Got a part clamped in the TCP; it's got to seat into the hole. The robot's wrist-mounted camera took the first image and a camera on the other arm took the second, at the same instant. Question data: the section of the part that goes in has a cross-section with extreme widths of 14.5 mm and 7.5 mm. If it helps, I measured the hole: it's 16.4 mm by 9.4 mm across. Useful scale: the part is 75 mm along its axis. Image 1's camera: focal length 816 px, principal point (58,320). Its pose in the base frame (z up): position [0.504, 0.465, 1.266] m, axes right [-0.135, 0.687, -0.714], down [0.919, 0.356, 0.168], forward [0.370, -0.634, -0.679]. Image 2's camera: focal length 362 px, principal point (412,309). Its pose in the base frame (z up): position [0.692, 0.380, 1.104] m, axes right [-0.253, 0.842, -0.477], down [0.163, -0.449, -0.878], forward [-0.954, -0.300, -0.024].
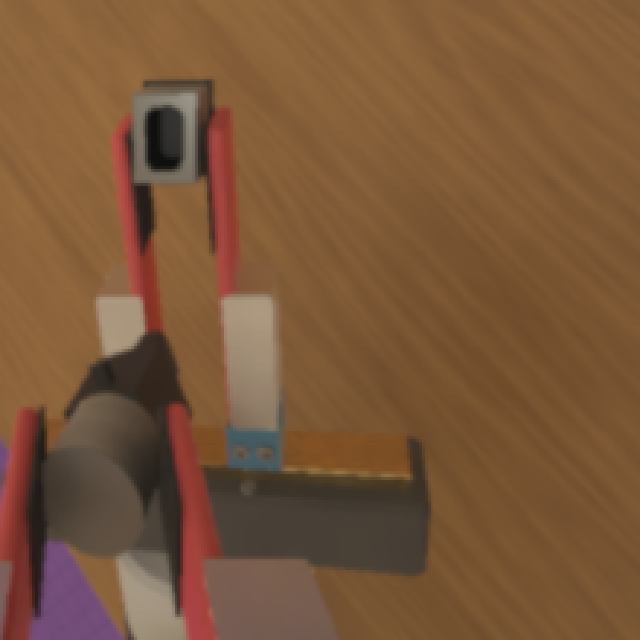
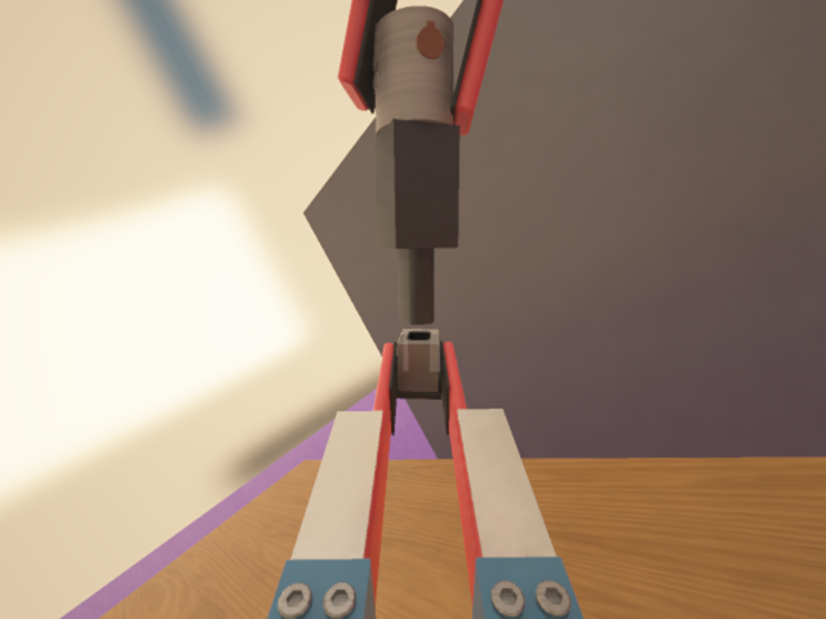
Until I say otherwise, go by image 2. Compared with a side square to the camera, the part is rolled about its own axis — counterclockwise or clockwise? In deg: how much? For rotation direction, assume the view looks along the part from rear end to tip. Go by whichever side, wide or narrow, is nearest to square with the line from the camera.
Counterclockwise, 19°
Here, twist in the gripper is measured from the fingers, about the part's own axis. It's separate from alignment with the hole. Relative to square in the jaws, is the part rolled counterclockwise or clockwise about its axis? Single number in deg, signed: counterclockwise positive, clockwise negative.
23
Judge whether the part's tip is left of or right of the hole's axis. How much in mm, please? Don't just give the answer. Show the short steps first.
Tip at (415,319), hole at (419,335)
Gap along the axis ≈ 19.1 mm
Pushed straight in, it lands at (416,380)
Its miss has a component of 3.2 px left
Scale that way ≈ 2.63 px/mm
Offset = 3.2 / 2.63 = 1.2 mm
Answer: Left, 1.2 mm
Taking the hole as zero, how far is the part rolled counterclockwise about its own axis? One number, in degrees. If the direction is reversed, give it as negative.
23
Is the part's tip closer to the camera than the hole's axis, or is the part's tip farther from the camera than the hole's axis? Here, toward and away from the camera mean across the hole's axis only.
Closer
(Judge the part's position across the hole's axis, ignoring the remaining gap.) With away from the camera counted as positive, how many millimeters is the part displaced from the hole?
-54.7 mm
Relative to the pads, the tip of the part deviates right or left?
Right
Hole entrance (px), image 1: (164,139)
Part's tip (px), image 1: (160,354)
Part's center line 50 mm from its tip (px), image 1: (118,440)
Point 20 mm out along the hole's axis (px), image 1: (150,150)
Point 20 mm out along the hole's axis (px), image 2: (418,291)
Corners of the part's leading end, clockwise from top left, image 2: (397,316), (419,314), (435,323), (411,325)
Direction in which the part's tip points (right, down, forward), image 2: [0.01, 0.98, 0.18]
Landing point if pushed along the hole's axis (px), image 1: (171,329)
